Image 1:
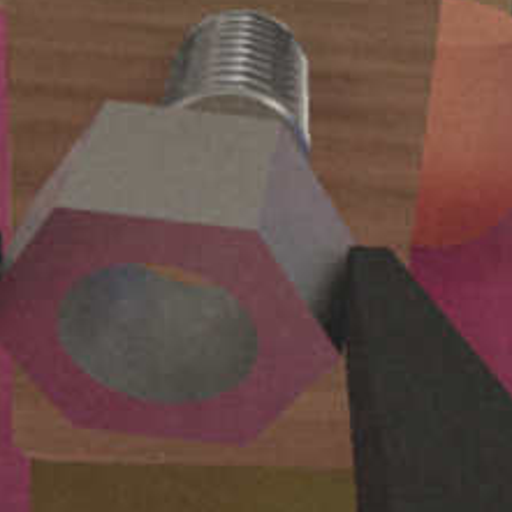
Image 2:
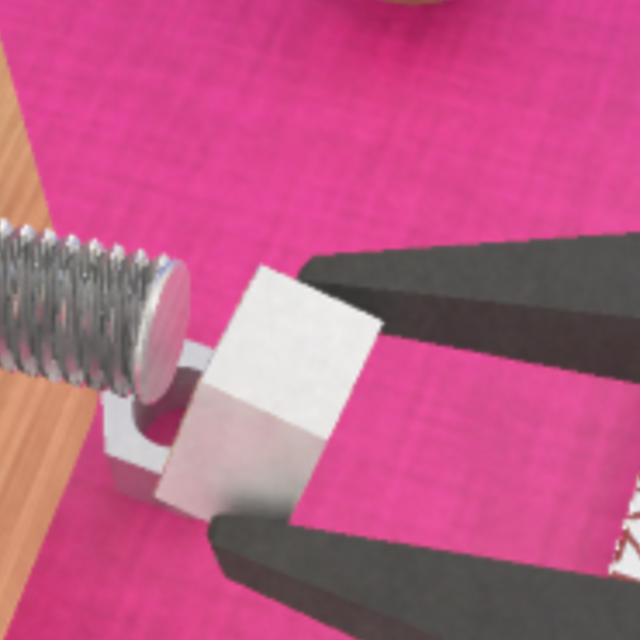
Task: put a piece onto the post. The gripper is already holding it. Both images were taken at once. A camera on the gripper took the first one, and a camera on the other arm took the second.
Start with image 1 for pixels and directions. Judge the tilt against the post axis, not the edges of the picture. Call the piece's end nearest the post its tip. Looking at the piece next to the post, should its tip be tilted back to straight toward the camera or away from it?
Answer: Its tip should be tilted back away from the camera.
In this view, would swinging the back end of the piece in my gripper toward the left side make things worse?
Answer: Yes
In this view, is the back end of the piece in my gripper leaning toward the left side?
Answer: Yes
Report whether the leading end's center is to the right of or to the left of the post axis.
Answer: Left
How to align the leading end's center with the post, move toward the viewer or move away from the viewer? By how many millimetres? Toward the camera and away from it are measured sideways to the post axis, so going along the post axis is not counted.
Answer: Toward, 4.4 mm
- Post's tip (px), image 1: [229, 164]
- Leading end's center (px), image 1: [193, 221]
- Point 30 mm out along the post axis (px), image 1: [208, 310]
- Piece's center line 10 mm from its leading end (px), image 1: [173, 285]
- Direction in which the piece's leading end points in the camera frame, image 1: [0.05, -0.54, 0.84]
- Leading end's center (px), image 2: [211, 381]
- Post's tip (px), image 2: [168, 332]
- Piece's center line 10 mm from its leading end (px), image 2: [280, 413]
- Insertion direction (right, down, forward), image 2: [-0.96, -0.23, 0.16]
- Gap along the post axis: 6.6 mm
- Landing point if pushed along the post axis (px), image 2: [164, 370]
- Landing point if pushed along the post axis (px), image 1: [199, 193]
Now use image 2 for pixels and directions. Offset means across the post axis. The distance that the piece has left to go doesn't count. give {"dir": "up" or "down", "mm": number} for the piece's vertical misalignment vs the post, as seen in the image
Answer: {"dir": "down", "mm": 5.0}
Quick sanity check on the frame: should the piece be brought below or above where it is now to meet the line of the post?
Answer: Above
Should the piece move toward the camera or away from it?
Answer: toward
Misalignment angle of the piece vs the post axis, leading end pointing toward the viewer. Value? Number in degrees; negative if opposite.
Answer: 8.3
